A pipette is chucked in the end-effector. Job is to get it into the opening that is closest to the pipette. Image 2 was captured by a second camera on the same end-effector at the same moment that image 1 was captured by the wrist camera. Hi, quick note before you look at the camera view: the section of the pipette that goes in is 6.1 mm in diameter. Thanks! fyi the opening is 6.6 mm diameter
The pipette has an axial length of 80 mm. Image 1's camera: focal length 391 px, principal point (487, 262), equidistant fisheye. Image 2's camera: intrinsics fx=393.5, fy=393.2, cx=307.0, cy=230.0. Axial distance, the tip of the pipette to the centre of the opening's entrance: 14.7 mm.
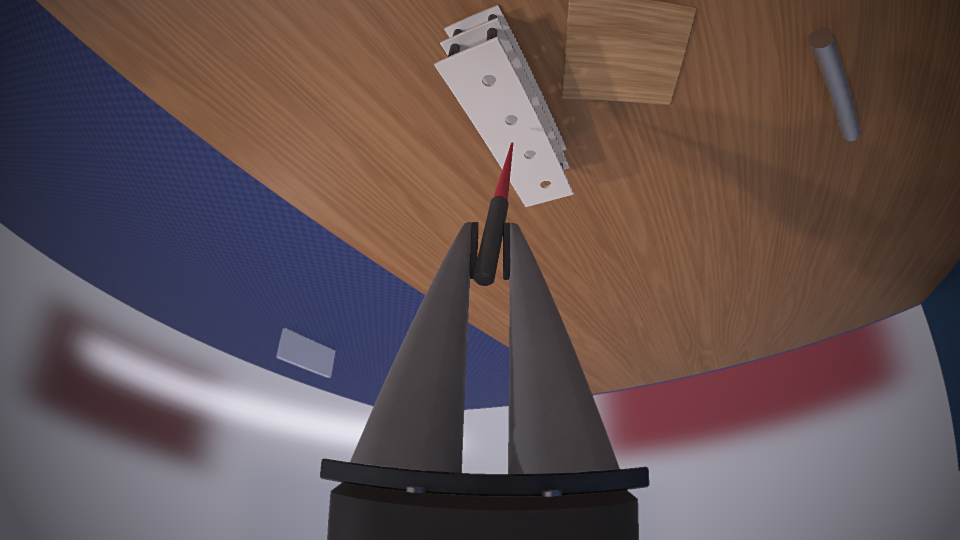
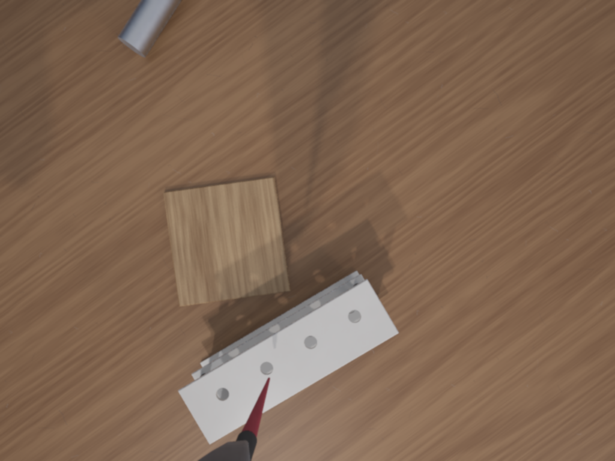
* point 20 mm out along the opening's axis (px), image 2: (261, 384)
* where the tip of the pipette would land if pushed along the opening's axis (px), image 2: (271, 367)
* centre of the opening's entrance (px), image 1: (511, 120)
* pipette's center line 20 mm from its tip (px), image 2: (260, 403)
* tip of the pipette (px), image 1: (512, 143)
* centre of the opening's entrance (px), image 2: (266, 368)

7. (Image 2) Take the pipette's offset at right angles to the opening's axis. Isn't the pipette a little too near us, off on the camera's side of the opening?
Yes
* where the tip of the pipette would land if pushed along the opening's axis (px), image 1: (511, 124)
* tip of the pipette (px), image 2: (269, 378)

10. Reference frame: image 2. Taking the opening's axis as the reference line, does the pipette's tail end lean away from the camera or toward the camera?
away

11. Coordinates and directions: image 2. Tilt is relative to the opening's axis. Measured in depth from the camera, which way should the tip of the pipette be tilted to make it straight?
Away from the camera
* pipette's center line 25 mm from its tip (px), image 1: (505, 175)
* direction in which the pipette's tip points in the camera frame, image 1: [0.16, -0.78, 0.61]
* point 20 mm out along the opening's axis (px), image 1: (512, 146)
